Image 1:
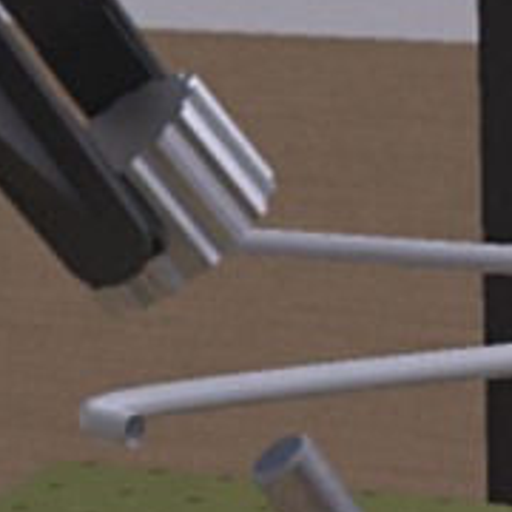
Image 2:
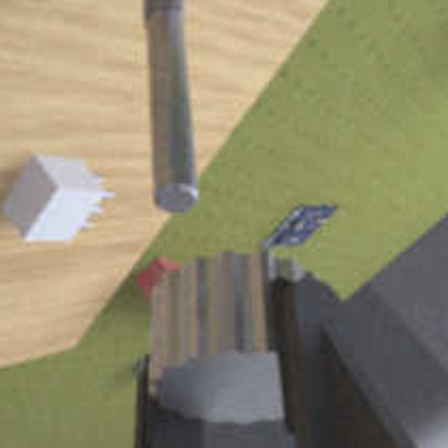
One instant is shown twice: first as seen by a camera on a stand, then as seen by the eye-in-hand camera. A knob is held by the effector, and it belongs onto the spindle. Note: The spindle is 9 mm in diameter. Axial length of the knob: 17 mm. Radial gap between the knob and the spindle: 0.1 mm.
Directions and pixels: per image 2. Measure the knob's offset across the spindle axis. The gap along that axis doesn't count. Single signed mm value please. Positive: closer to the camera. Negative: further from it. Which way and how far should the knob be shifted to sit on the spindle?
-7
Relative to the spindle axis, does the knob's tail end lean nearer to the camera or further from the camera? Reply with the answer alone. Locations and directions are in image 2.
nearer
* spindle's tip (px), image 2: (176, 201)
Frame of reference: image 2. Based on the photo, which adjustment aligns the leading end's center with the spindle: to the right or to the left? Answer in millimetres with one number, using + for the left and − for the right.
9
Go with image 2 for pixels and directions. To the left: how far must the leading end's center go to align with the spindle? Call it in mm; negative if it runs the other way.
9
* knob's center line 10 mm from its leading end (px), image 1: (139, 184)
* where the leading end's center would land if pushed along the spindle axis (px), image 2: (221, 173)
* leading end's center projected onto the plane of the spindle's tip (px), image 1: (301, 403)
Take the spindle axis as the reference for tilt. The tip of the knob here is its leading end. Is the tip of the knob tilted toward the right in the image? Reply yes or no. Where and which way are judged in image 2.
yes
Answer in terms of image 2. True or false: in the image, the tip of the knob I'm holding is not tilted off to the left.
True
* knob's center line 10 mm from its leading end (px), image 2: (237, 352)
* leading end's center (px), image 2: (234, 298)
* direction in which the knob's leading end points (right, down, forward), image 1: [0.60, 0.75, 0.27]
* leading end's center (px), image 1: (187, 242)
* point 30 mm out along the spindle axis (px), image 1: (147, 271)
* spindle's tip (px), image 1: (277, 454)
